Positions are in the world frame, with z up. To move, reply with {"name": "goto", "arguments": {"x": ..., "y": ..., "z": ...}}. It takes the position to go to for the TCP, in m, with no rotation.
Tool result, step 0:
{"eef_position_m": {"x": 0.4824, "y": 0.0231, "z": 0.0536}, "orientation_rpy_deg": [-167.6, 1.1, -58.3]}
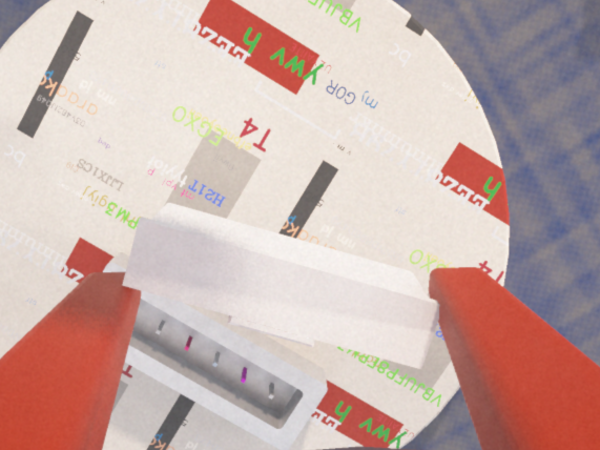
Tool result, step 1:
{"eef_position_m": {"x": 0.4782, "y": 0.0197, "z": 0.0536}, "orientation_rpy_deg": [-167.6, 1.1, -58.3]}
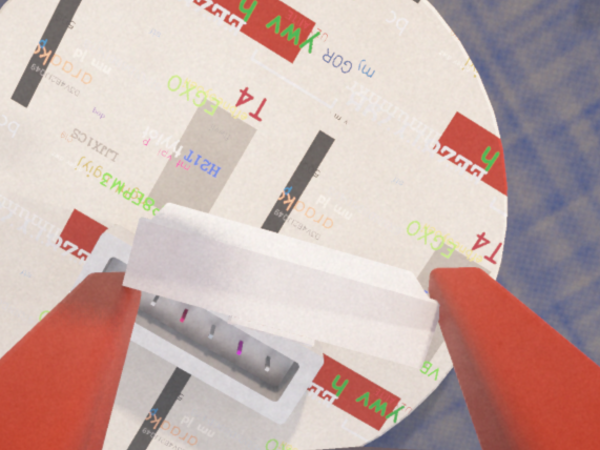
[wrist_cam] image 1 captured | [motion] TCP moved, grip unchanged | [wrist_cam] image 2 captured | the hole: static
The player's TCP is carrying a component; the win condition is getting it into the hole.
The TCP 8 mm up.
{"name": "goto", "arguments": {"x": 0.4782, "y": 0.0197, "z": 0.0616}}
